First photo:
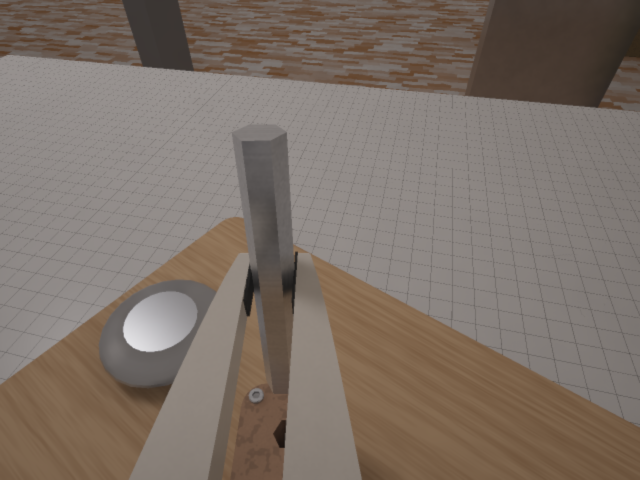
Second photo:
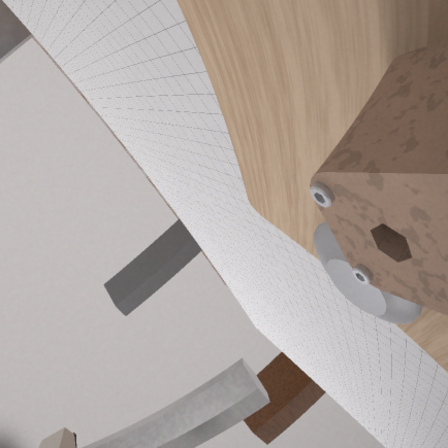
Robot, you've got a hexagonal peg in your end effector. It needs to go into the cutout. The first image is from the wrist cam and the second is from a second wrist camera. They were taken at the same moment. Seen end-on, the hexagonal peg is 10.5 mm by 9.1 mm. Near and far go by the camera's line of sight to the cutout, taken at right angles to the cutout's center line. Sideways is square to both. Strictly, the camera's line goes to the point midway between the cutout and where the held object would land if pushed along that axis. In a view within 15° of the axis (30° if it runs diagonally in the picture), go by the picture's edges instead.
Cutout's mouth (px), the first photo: (288, 433)
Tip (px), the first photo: (283, 380)
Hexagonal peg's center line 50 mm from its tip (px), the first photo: (270, 246)
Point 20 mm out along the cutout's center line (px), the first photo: (284, 411)
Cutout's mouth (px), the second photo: (391, 243)
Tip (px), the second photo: (256, 379)
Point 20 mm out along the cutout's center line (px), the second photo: (329, 325)
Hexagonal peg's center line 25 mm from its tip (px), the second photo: (141, 445)
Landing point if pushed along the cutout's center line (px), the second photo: (379, 238)
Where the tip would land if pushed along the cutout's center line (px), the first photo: (290, 425)
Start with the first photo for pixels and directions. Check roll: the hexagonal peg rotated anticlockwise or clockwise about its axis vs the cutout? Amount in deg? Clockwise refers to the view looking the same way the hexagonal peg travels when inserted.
0°
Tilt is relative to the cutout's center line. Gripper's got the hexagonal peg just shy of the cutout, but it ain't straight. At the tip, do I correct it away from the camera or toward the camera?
Away
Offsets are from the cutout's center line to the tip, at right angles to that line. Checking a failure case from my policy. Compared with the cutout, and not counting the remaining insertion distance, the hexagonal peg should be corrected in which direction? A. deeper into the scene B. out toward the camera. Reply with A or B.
B
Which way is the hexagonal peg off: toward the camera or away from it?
Away from the camera, 3 mm.
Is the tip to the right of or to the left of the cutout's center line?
Right
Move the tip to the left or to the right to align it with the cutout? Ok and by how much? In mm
Left, 1 mm
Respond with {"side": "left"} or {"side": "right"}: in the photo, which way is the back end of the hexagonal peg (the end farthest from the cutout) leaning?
{"side": "right"}
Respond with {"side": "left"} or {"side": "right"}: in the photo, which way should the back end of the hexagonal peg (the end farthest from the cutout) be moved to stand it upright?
{"side": "left"}
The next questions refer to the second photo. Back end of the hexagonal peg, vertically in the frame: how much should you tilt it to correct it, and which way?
7°, down
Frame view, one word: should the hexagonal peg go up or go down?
down
